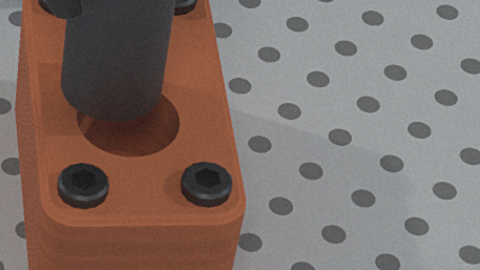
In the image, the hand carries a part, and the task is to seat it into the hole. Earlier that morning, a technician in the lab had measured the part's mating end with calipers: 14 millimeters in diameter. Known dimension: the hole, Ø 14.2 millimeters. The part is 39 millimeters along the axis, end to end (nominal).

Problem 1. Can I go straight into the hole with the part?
Not yet. Move the part 2.9 mm right and 3.2 mm towards the camera. Then guide it straight in.
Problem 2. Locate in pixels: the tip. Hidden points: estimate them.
(111, 85)
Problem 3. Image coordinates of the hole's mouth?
(128, 119)
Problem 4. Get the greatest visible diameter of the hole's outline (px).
103
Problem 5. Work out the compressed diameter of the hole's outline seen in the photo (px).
73
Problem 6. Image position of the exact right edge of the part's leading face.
(161, 91)
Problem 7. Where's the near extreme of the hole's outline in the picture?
(123, 156)
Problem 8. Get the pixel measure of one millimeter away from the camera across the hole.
5.2
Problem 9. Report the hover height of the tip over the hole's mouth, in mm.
3.0
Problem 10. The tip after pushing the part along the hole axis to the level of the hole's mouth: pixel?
(109, 100)
